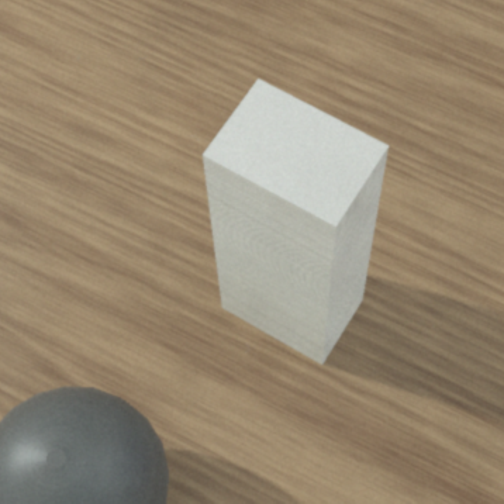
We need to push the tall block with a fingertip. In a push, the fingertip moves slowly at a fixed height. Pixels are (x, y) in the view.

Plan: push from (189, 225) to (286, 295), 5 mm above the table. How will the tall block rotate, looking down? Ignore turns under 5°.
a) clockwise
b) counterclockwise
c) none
c
